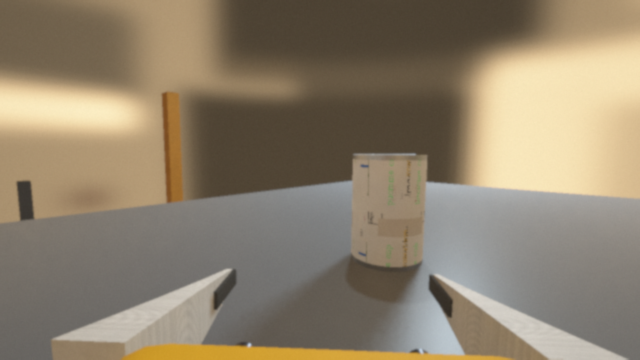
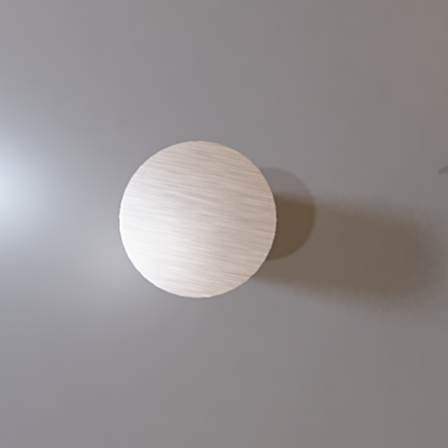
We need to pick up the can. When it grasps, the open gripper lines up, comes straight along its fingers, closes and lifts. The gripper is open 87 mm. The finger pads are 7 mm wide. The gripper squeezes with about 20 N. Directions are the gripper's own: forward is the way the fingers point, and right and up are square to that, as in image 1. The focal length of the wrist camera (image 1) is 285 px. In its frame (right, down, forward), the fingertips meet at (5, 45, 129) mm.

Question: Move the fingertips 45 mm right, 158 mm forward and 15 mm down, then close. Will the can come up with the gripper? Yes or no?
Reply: No

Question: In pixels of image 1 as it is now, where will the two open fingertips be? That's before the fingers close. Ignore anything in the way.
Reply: (333, 224) and (420, 225)
